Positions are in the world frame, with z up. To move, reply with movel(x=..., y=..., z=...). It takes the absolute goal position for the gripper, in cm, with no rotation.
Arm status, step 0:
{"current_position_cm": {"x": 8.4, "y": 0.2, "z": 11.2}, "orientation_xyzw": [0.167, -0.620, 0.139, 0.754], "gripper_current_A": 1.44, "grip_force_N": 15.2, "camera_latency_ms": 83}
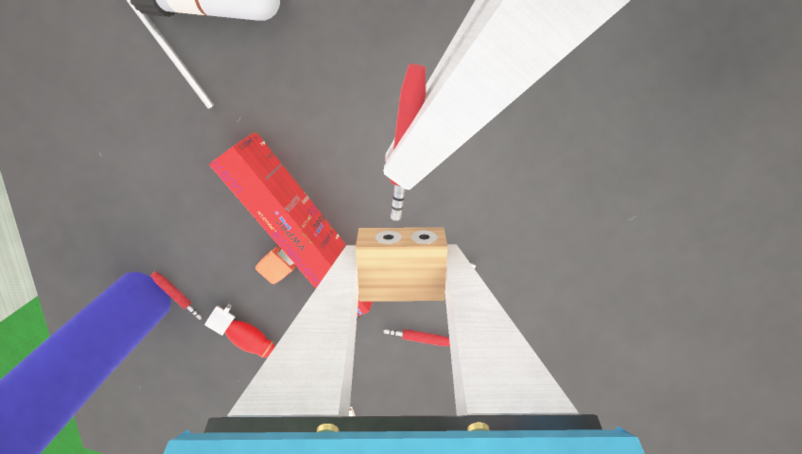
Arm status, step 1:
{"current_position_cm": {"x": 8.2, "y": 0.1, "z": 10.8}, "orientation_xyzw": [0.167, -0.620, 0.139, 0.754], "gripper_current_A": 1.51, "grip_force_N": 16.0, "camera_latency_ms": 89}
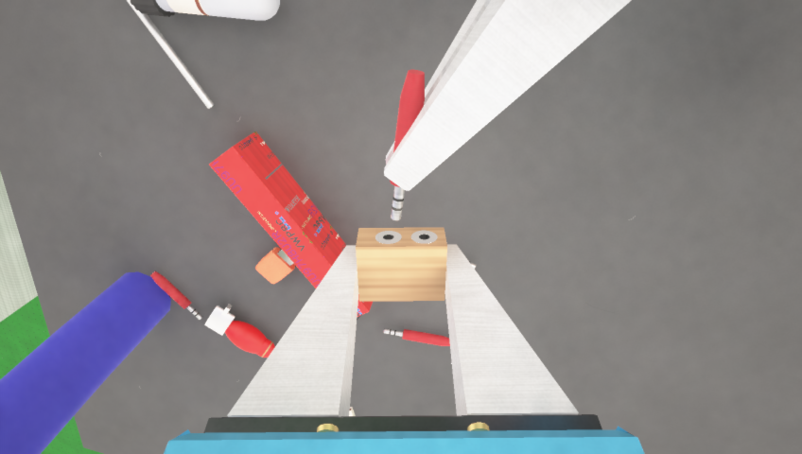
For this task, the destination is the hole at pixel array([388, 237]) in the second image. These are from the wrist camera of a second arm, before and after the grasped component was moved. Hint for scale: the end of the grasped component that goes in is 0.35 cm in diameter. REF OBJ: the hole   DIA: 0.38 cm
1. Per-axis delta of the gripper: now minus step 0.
{"x": -0.2, "y": -0.1, "z": -0.4}
